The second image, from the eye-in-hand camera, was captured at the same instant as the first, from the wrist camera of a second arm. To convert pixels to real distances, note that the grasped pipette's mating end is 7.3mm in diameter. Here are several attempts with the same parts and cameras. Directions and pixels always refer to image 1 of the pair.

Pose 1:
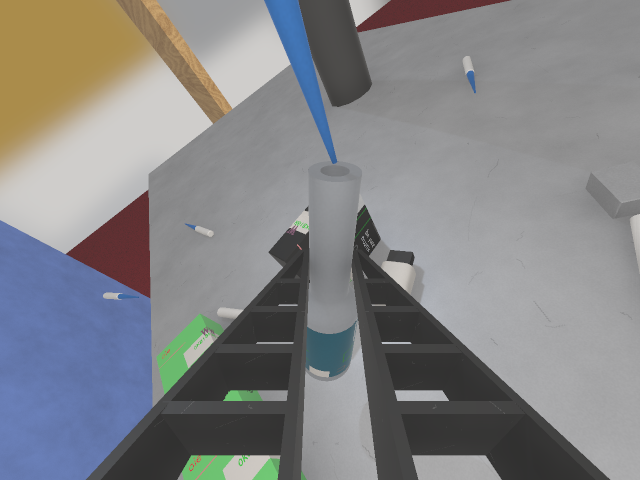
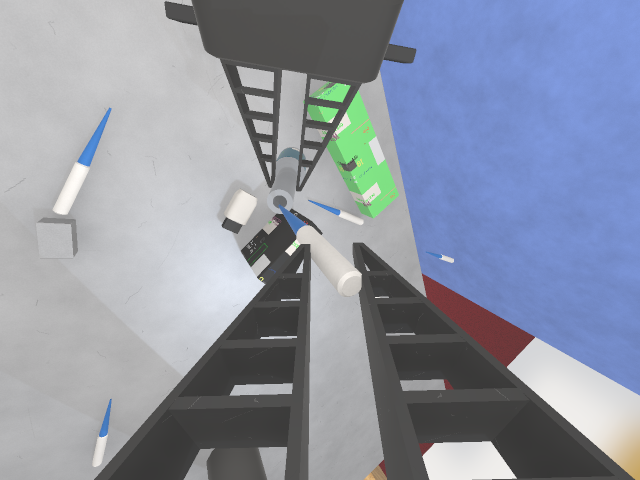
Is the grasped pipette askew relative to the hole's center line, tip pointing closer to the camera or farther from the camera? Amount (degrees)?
farther, 10.7°
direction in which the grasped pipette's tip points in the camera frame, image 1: [0.32, 0.65, 0.69]

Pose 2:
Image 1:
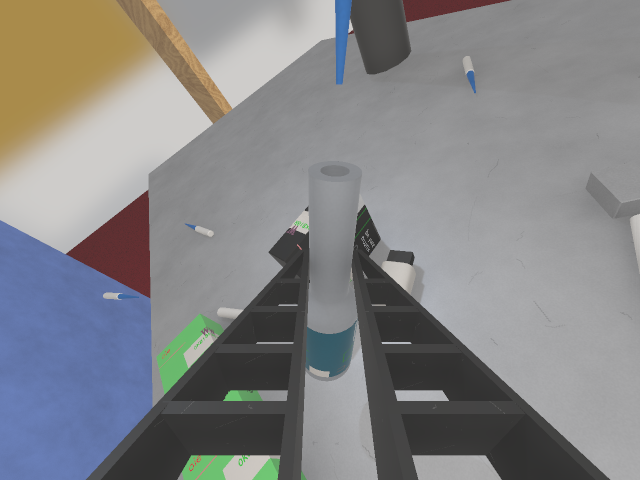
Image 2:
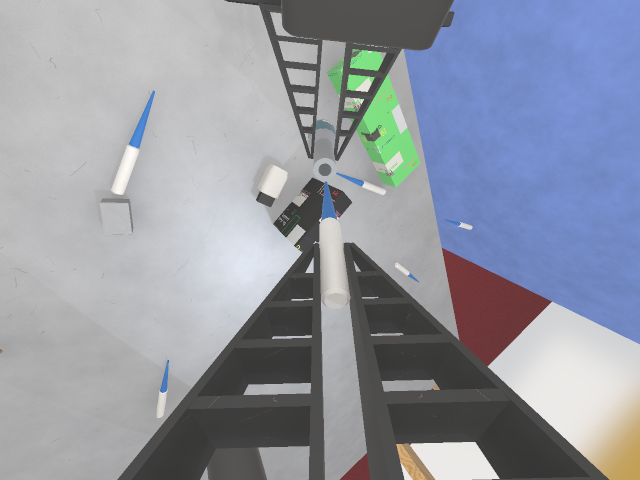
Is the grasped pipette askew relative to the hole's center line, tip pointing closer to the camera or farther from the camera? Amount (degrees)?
0.0°
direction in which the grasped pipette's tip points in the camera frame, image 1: [-0.01, 0.79, 0.61]

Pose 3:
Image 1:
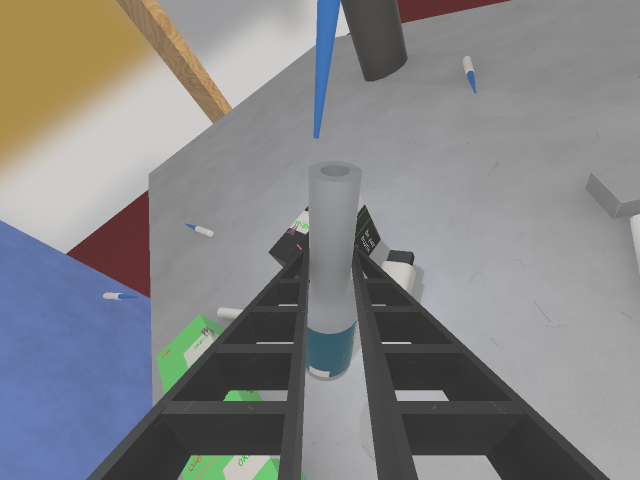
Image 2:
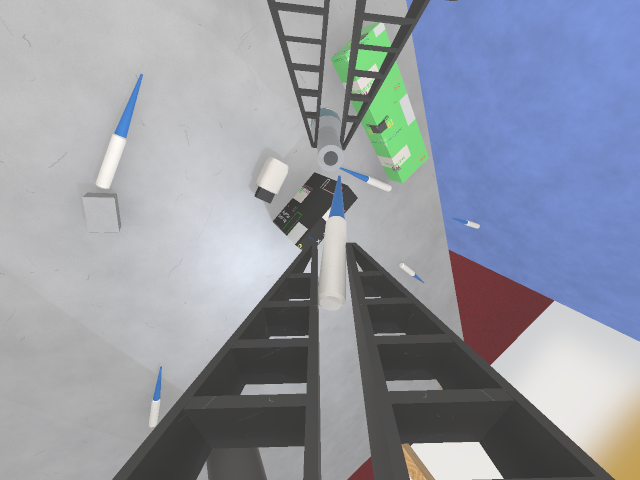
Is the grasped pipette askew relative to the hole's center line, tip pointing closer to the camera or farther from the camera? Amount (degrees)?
closer, 3.8°
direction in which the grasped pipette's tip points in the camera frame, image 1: [-0.11, 0.83, 0.55]

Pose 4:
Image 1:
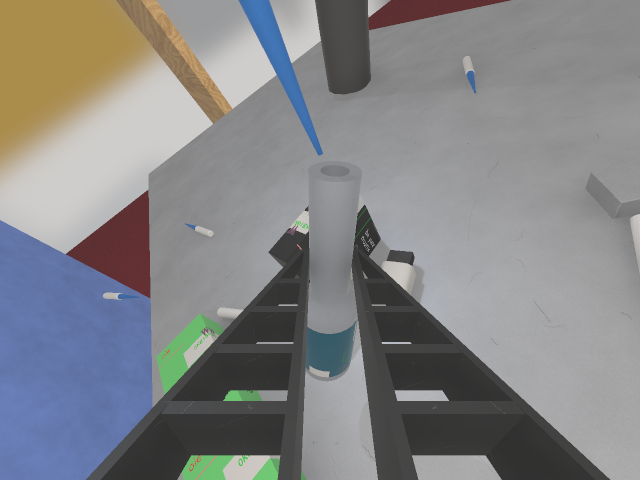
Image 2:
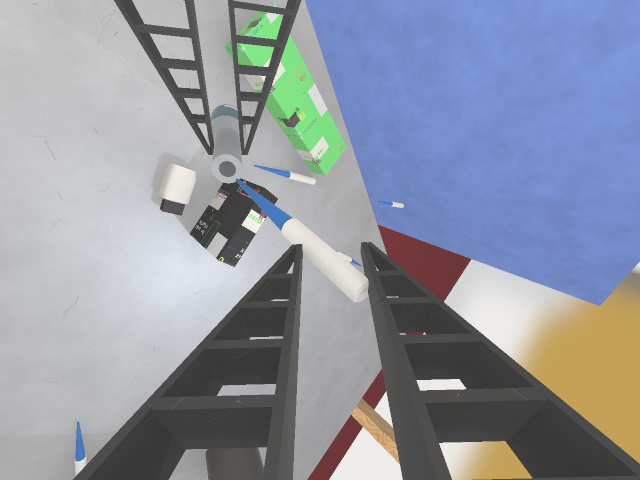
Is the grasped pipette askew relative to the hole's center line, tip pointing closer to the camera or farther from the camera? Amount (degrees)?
closer, 1.7°
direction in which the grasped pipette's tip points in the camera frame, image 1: [0.40, 0.75, 0.52]

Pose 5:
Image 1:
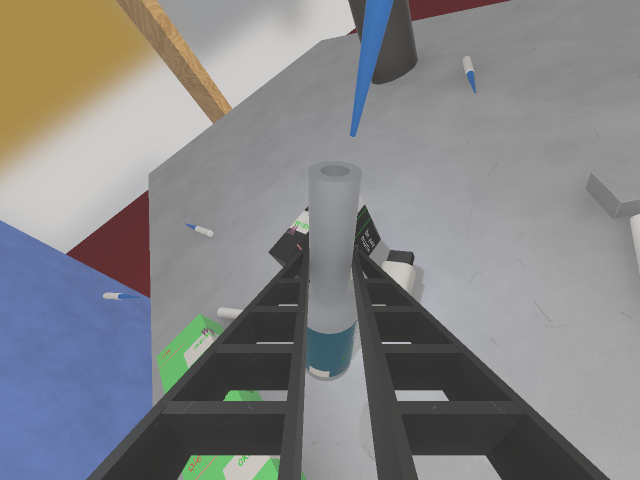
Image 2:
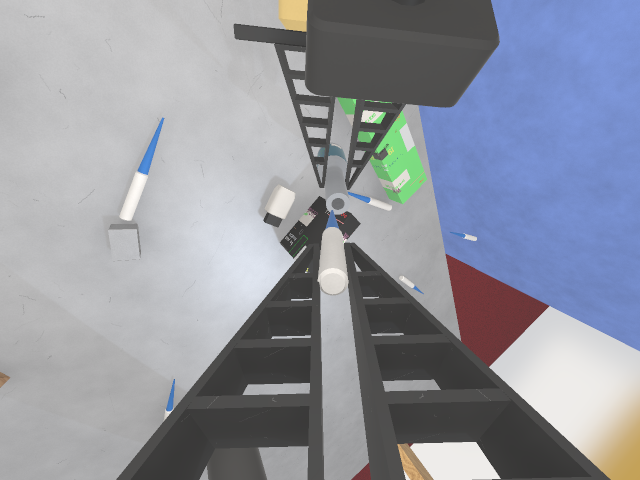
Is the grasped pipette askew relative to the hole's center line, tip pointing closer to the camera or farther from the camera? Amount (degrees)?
farther, 14.5°
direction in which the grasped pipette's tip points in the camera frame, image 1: [-0.09, 0.61, 0.79]
